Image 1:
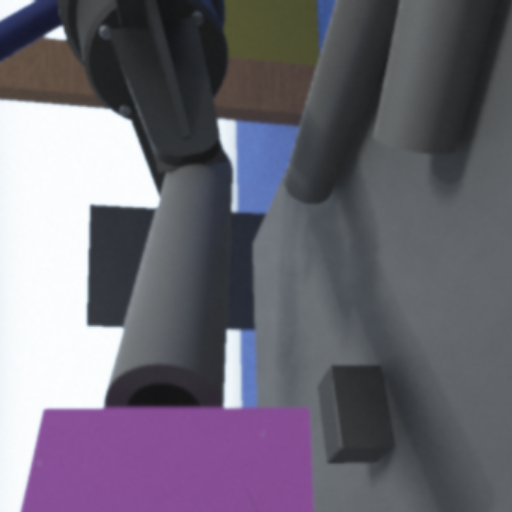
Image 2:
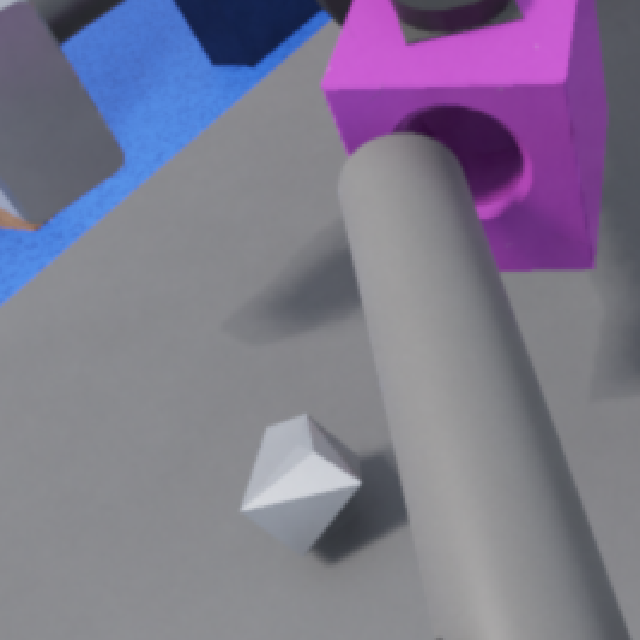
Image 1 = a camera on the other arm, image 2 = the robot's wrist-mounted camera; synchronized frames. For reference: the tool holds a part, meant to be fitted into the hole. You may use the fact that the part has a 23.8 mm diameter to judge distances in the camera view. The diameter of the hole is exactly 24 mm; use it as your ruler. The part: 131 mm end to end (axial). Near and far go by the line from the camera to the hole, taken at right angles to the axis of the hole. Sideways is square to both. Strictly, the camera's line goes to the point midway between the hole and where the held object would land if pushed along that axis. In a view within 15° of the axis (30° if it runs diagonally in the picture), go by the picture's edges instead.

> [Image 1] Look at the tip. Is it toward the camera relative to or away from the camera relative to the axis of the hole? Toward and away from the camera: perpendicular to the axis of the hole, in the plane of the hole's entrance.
Toward

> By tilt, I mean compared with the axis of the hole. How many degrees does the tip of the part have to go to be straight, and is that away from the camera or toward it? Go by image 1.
21°, away from the camera

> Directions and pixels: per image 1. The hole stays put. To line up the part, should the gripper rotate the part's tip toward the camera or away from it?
Rotate the tip 21° away from the camera.

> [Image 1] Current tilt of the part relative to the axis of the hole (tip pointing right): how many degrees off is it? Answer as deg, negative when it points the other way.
-2

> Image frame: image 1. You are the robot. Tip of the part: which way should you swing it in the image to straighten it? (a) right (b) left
a
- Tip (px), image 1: (164, 411)
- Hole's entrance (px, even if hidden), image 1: (162, 453)
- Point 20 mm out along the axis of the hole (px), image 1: (171, 371)
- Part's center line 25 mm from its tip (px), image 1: (175, 337)
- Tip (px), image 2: (403, 187)
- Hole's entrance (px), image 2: (460, 165)
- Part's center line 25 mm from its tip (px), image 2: (426, 269)
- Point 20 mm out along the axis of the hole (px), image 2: (444, 236)
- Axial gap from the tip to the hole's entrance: 4 mm
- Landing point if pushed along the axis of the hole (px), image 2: (407, 173)
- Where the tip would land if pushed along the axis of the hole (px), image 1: (162, 431)
